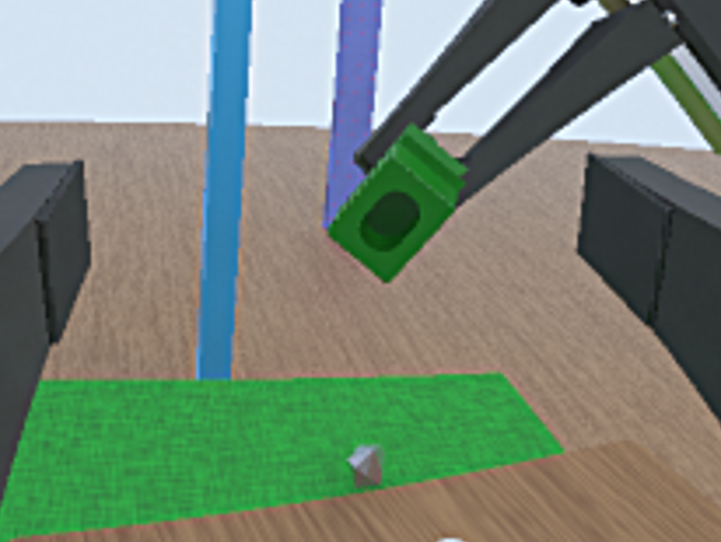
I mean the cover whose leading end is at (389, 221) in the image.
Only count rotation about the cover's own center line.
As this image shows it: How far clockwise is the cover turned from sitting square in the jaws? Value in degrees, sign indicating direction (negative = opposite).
-9
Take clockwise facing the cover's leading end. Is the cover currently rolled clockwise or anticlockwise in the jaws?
Anticlockwise
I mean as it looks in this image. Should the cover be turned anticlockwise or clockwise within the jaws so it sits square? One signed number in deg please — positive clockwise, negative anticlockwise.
9
